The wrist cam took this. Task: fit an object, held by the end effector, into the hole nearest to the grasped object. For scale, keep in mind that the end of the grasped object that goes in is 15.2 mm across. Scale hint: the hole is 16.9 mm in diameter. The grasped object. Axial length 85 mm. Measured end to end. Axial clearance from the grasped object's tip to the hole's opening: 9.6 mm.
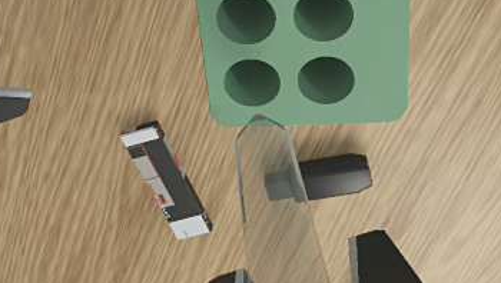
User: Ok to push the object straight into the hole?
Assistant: Not yet. Tilt the object's back end 8.1° left and 10.6° to the far side, pivoting on its tip. Move the object 2.9 mm left and 5.4 mm to the near side. Then guide it straight in.

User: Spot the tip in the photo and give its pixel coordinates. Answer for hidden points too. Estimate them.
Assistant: x=258, y=119

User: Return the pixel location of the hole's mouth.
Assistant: x=252, y=83

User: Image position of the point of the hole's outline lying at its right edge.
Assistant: x=280, y=86

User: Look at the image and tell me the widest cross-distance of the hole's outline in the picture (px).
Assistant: 57 px

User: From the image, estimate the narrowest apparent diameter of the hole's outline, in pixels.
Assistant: 47 px

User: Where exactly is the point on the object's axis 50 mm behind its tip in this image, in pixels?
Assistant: x=280, y=240

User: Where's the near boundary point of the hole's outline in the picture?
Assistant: x=254, y=59

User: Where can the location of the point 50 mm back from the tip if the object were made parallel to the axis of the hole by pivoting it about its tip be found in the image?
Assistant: x=242, y=273

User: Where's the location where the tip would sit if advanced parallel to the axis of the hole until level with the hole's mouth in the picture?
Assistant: x=260, y=99

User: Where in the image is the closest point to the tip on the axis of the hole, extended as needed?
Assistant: x=249, y=103
